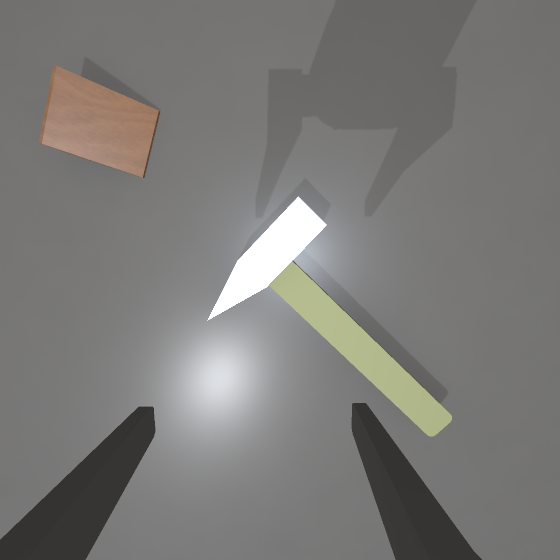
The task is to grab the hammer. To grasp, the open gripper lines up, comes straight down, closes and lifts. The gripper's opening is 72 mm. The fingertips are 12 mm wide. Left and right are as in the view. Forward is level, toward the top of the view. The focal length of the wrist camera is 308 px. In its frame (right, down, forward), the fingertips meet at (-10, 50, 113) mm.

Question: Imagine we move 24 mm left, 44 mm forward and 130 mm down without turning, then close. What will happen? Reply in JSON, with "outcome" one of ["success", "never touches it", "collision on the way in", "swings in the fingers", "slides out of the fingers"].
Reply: {"outcome": "collision on the way in"}
